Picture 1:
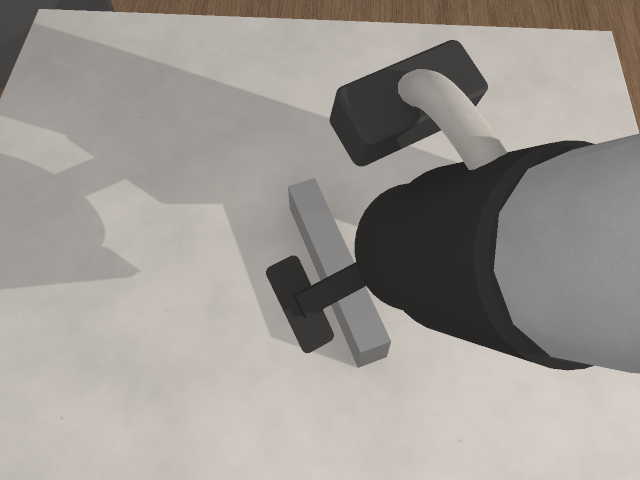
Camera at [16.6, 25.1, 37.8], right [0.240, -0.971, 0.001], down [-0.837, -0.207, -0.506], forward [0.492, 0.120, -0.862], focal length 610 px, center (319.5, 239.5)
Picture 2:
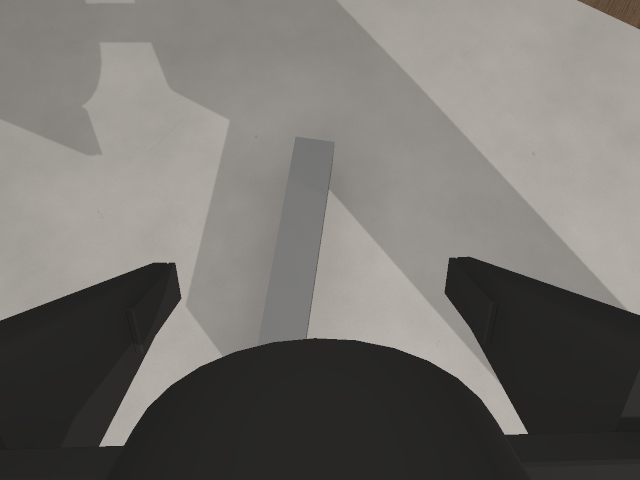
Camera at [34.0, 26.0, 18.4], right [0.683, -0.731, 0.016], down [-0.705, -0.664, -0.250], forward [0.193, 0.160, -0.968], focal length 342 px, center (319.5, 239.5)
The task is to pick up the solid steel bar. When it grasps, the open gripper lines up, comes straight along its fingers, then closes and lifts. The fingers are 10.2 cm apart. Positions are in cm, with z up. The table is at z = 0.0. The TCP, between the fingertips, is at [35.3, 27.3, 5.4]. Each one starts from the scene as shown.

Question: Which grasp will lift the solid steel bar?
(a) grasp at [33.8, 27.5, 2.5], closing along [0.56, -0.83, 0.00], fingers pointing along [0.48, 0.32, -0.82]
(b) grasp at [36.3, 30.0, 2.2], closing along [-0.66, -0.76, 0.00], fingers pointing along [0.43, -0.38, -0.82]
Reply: (a)

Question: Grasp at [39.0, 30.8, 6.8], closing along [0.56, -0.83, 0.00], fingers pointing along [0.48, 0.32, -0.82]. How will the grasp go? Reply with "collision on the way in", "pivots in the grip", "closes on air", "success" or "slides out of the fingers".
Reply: closes on air

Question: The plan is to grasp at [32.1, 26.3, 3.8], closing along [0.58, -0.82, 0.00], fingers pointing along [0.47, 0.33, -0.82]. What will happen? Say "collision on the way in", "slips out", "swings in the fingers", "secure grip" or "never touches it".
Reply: never touches it

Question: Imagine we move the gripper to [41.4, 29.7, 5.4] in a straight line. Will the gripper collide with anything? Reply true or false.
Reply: false

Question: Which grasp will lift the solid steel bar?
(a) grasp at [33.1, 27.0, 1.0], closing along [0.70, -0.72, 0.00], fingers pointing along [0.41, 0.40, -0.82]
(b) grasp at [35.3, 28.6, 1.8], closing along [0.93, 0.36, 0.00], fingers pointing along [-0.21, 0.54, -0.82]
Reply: (a)

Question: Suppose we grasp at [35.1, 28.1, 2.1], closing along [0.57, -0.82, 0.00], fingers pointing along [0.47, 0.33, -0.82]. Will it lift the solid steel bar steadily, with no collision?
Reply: Yes
